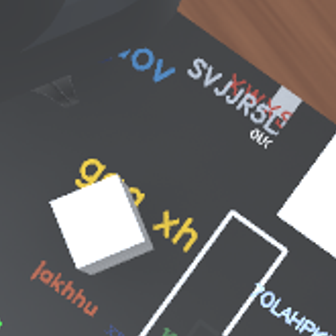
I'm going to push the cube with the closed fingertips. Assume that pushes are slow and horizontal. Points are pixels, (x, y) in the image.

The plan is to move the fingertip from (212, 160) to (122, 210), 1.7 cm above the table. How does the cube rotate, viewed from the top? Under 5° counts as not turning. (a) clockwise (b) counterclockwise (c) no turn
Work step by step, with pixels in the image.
In the image, it goes mostly left.
The center of mass is at (103, 226). Projected to the push's height, it's at (100, 223).
The push's line passes through the center of mass.
Pushing left, through the center of mass, slides it with almost no turn.
Answer: c
